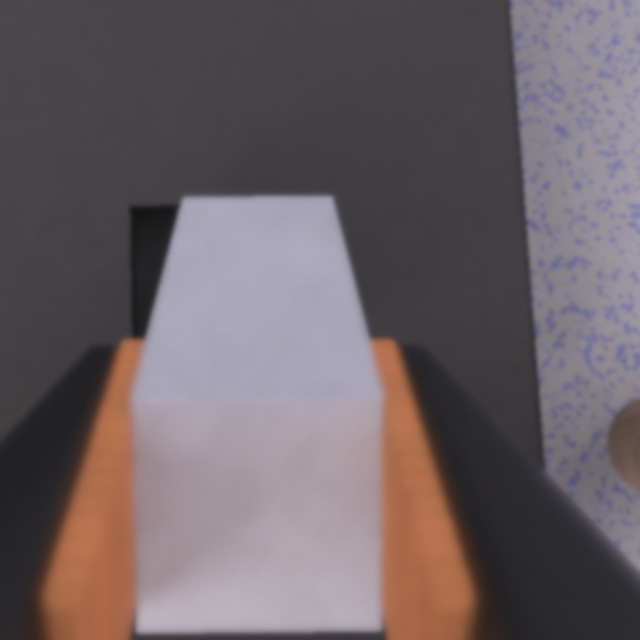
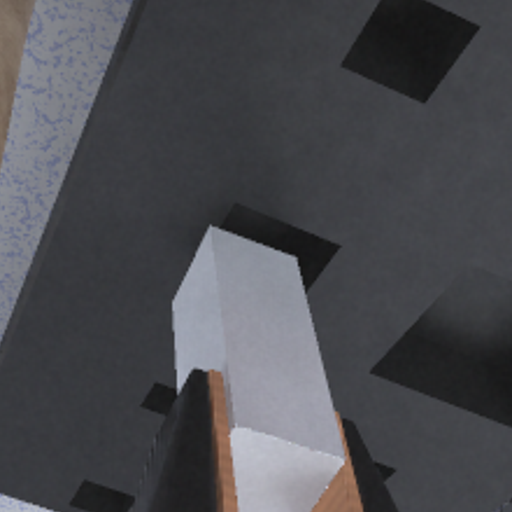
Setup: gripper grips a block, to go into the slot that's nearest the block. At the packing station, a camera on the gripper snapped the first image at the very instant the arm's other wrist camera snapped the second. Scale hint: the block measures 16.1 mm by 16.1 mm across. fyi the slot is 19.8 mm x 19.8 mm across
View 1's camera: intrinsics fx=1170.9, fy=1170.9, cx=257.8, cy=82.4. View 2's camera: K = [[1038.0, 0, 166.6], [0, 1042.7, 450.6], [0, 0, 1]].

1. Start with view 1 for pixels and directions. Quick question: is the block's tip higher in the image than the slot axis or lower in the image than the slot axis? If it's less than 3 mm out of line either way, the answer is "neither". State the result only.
neither
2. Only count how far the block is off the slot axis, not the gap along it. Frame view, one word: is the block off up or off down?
up
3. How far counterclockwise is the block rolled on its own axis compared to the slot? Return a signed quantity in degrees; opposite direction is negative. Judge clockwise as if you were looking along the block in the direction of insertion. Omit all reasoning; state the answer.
-1
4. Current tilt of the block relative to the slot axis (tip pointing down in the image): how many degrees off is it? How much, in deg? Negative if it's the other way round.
-19
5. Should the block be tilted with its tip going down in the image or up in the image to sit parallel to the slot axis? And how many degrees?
down, 19°
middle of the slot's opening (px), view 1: [219, 290]
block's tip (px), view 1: [258, 268]
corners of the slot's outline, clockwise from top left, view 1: [129, 205], [302, 200], [309, 377], [132, 384]
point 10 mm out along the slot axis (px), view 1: [221, 290]
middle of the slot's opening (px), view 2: [263, 261]
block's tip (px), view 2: [233, 280]
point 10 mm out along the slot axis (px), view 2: [257, 304]
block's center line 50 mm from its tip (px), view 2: [261, 471]
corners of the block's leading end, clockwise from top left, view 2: [210, 225], [296, 257], [255, 331], [172, 302]
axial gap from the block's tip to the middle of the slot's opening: 4.7 mm
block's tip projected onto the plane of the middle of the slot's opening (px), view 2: [236, 260]
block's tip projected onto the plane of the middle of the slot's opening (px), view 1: [255, 269]
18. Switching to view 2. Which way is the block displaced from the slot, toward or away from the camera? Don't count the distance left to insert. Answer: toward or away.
away
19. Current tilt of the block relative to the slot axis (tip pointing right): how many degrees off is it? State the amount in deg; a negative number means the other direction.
-10
